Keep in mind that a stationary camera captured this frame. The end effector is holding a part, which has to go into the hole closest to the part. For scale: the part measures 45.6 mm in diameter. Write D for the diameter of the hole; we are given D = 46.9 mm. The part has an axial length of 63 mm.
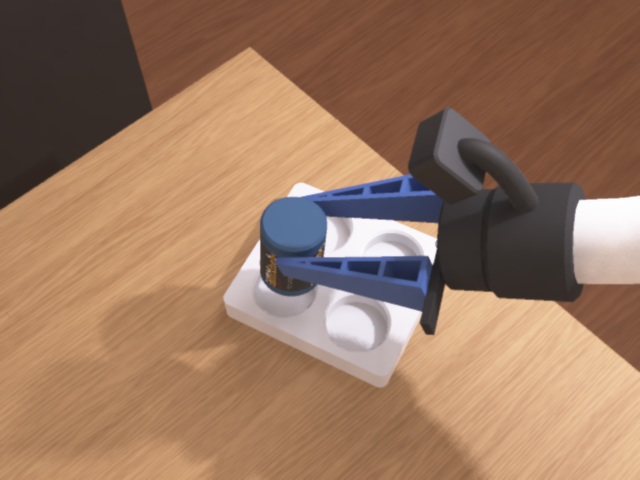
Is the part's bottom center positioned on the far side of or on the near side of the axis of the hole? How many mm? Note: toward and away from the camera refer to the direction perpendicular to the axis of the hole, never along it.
2.4 mm to the near side
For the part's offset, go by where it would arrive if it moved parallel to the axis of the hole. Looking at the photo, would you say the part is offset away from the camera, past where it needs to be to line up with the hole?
No
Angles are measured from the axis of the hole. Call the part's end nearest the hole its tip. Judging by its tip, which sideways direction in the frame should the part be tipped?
Right
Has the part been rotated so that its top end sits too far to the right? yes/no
yes
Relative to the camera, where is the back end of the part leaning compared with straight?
Away from the camera
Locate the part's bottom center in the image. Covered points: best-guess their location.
[290, 271]
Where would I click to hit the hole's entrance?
[284, 287]
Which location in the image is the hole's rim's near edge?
[287, 315]
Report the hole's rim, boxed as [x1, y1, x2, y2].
[254, 261, 315, 315]
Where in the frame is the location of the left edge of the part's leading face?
[262, 272]
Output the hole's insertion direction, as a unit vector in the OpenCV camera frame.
[0.01, 0.52, 0.86]
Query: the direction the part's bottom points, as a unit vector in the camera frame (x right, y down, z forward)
[-0.06, 0.56, 0.83]
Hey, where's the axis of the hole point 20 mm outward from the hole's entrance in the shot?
[283, 275]
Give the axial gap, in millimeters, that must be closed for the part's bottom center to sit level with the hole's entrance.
29.9 mm
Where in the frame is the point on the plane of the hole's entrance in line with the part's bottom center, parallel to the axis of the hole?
[292, 289]
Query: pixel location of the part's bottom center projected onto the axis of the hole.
[282, 268]
